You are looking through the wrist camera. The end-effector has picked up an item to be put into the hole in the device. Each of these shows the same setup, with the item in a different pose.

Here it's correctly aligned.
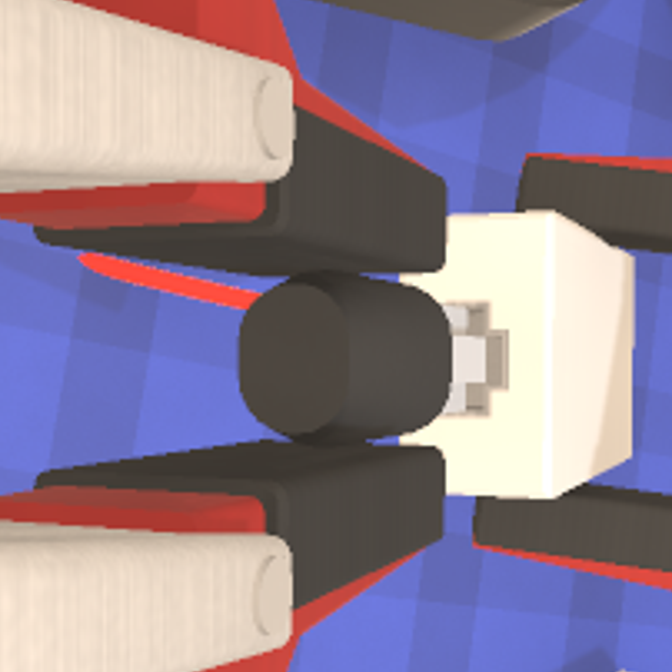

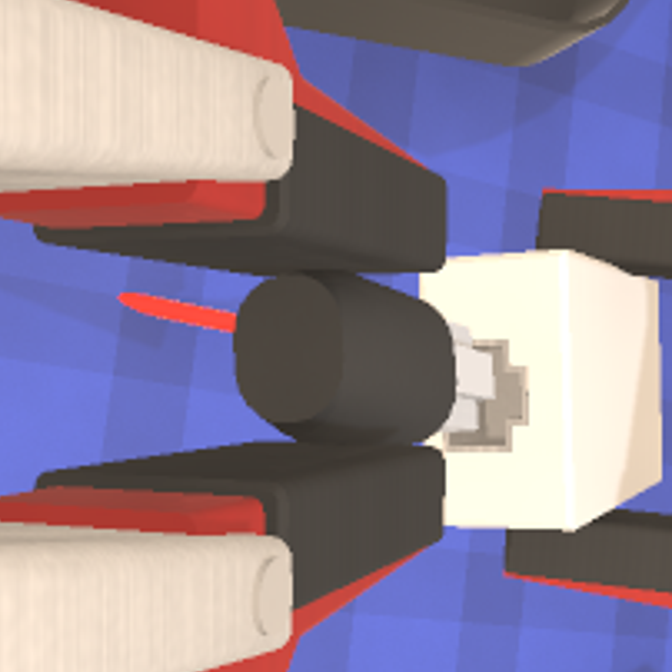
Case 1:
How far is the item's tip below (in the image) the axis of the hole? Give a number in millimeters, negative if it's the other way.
-1.9

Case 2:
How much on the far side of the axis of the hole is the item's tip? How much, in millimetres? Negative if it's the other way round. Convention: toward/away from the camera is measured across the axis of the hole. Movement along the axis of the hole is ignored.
-0.3
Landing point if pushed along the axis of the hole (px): (477, 380)
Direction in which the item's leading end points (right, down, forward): [0.41, 0.06, 0.91]

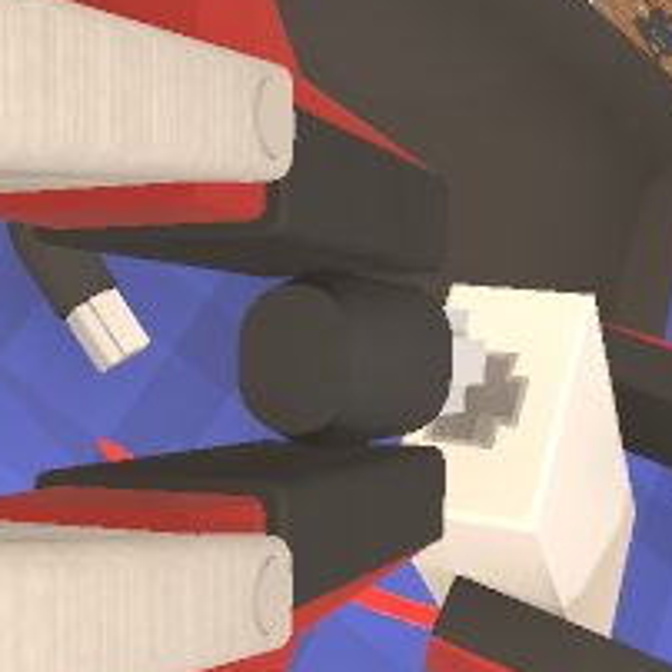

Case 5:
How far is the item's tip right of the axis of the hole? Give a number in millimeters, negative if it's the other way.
-1.9

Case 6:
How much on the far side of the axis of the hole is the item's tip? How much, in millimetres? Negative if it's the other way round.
-1.3
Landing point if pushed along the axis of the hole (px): (459, 409)
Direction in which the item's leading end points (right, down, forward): [0.37, -0.03, 0.93]

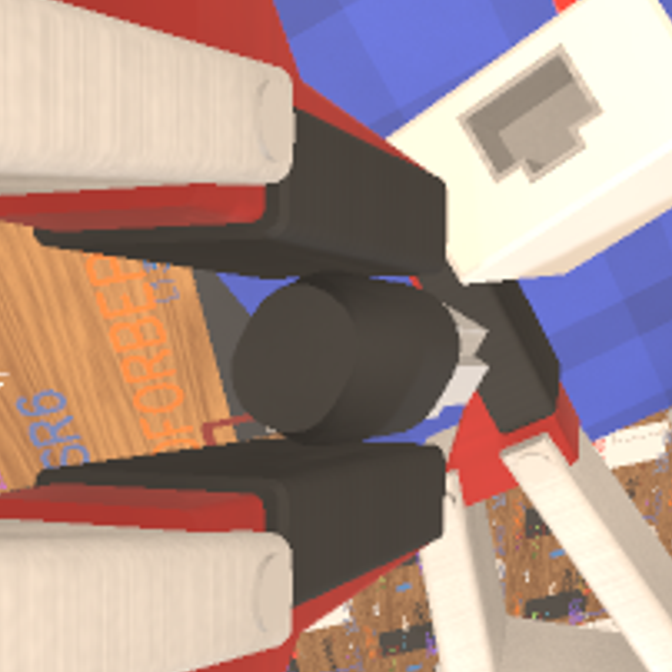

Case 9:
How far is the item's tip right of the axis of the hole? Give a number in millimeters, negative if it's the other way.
-9.7

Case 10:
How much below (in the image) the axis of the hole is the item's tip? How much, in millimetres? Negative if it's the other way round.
27.2
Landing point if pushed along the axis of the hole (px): (441, 359)
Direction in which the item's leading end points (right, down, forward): [0.37, -0.03, 0.93]

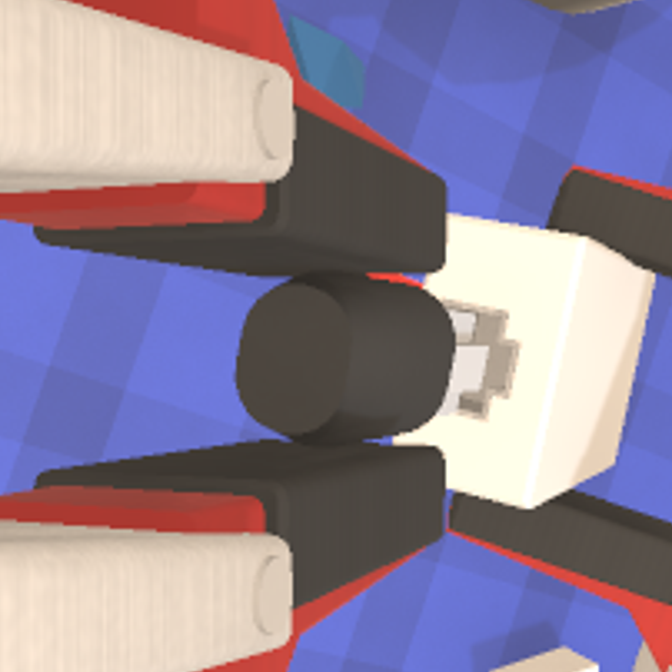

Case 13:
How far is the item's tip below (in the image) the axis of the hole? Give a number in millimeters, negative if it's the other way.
-0.1

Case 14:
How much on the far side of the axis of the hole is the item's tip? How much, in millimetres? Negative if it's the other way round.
-0.3
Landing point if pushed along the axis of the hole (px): (466, 358)
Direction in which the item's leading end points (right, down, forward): [0.37, -0.03, 0.93]

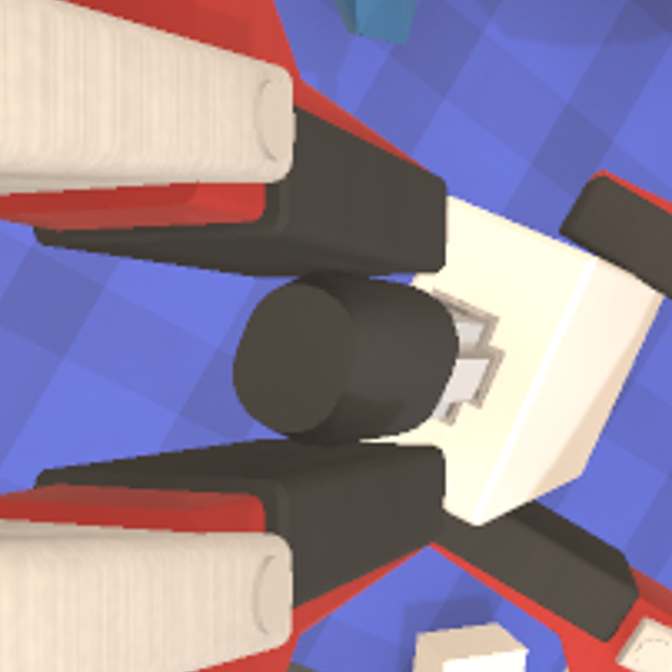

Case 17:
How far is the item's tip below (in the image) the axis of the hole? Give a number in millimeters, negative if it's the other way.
0.3

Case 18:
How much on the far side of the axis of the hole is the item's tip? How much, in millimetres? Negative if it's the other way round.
-0.1
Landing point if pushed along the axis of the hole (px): (443, 359)
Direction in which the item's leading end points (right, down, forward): [0.37, -0.02, 0.93]

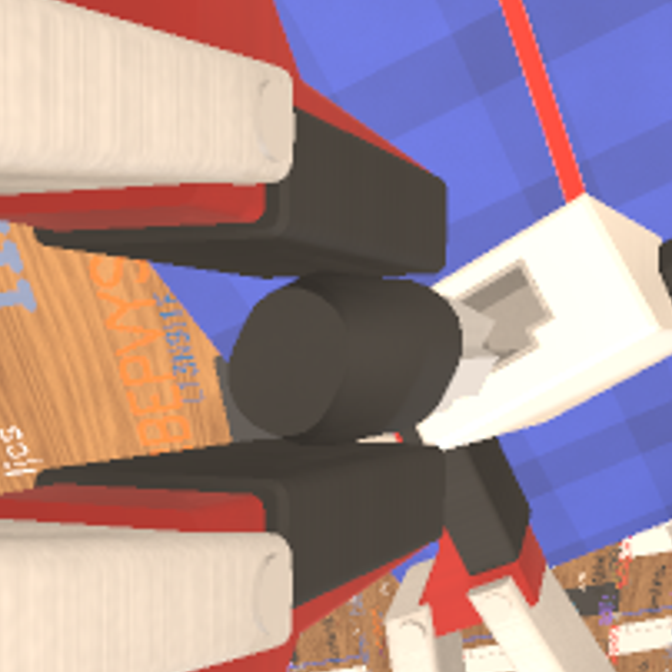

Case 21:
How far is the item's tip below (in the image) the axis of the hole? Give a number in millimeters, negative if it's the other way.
4.7

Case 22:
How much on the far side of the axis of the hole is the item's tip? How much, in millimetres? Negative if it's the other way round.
0.4
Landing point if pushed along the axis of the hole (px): (487, 351)
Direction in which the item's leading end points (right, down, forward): [0.41, -0.05, 0.91]
